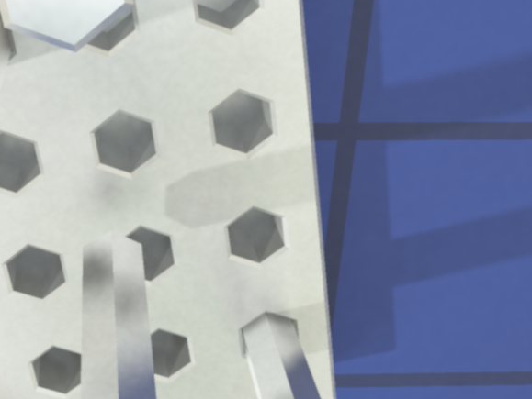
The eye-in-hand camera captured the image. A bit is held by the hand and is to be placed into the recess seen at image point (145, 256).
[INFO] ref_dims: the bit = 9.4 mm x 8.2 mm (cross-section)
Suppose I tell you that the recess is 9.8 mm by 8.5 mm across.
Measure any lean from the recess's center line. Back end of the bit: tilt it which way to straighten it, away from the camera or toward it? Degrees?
Toward the camera, 3°
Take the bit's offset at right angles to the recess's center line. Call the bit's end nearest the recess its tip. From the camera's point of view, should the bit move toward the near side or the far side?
Toward the far side.
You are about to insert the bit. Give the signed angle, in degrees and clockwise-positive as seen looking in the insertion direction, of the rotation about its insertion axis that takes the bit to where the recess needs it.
-8°
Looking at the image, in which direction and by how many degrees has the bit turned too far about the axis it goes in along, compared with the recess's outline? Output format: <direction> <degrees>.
clockwise 8
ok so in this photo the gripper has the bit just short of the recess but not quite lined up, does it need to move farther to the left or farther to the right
farther to the right
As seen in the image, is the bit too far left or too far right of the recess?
Too far left
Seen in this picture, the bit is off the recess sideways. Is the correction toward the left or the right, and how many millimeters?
Toward the right, 4.9 mm
